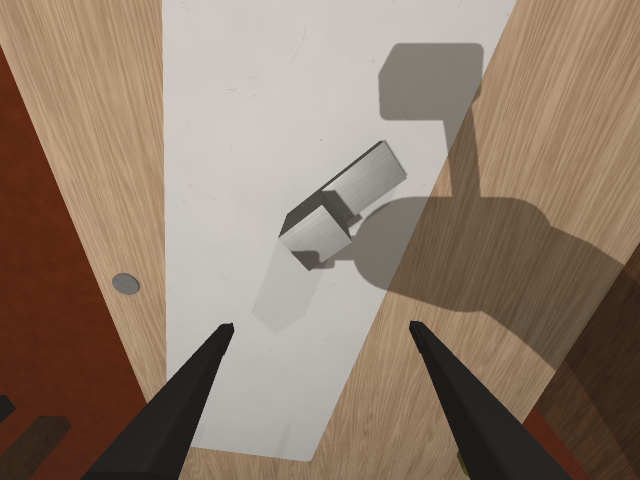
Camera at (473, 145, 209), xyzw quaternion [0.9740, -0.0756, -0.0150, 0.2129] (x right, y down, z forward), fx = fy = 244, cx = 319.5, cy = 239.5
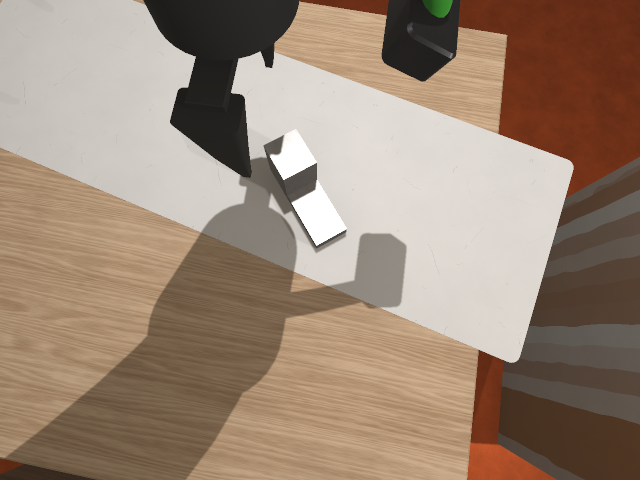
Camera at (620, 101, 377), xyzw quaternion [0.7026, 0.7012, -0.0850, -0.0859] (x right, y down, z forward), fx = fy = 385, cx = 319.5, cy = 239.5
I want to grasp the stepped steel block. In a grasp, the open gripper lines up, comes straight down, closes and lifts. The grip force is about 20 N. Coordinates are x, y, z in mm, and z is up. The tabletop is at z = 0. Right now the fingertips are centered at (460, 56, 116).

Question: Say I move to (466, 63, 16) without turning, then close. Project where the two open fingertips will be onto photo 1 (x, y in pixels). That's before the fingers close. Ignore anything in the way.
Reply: (274, 233) and (376, 232)

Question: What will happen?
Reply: It slips out as the fingers close.
